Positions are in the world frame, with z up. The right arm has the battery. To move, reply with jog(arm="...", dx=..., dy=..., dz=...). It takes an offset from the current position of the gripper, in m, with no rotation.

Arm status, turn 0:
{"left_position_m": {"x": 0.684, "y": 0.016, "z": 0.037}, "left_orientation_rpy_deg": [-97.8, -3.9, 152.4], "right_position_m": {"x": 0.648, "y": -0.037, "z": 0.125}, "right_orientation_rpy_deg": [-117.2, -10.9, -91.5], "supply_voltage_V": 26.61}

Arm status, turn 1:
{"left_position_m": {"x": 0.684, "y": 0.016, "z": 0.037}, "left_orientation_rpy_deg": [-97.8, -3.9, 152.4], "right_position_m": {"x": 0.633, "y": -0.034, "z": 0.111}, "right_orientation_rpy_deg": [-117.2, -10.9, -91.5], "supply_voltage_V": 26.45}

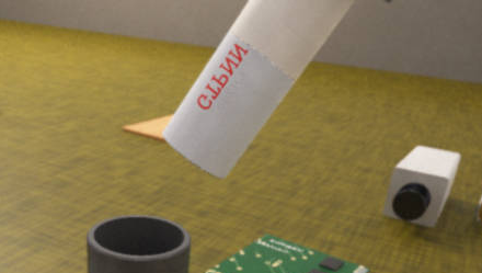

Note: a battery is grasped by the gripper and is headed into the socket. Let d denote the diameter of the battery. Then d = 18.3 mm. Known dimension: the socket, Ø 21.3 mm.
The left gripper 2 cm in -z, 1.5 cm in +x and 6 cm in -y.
jog(arm="left", dx=0.015, dy=-0.060, dz=-0.020)
